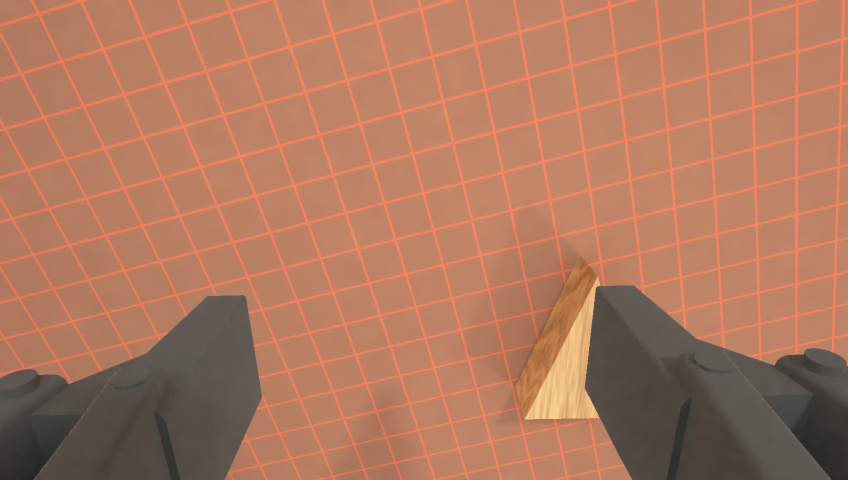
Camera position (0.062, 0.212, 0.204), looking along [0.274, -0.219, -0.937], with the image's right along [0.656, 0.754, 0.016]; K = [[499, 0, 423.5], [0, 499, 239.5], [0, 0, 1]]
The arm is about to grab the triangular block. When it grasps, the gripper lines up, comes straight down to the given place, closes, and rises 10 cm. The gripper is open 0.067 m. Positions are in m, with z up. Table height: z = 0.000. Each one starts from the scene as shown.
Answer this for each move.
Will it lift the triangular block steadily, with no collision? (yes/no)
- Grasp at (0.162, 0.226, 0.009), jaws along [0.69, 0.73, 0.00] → no
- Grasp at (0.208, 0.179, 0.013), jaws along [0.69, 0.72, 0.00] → yes
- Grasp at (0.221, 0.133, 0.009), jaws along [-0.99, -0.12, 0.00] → no
